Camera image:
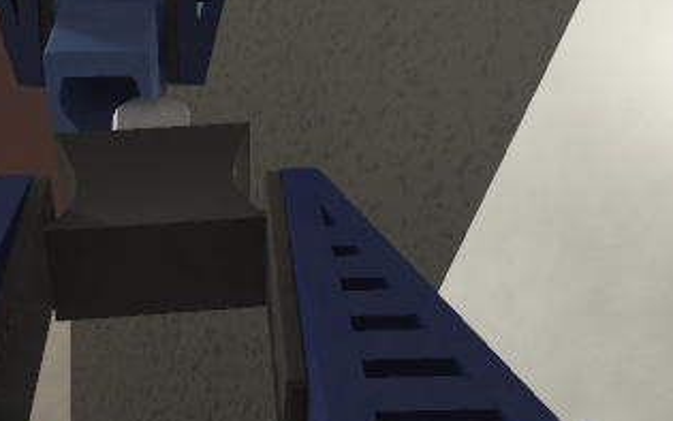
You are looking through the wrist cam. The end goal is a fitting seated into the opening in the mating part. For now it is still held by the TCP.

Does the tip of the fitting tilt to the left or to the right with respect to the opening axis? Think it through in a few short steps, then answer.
Tip at (151, 105)
30 mm back along its center line: (158, 227)
If it were straight, that would be at (138, 226)
The difference has a component of 19.7 px to the right
At about 8.7 px/mm, that's 19.7 / 8.7 = 2.3 mm
Its back end leans asin(2.3 / 30) = 4° that way, so its tip points to the left
Final answer: Left

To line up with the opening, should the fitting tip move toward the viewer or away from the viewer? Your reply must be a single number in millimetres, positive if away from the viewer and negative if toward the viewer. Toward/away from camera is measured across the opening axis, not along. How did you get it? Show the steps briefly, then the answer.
Tip at (151, 105), opening at (100, 99)
Gap along the axis ≈ 3.7 mm
Pushed straight in, it lands at (152, 93)
Its miss has a component of 15.3 px toward the viewer
Scale that way ≈ 6.14 px/mm
Offset = 15.3 / 6.14 = 2.5 mm
Final answer: 2.5

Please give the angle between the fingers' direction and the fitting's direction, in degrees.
4

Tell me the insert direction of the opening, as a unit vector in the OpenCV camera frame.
[-0.02, -0.59, 0.81]

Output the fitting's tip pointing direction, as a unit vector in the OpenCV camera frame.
[-0.10, -0.59, 0.80]

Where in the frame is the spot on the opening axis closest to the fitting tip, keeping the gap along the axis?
(97, 111)
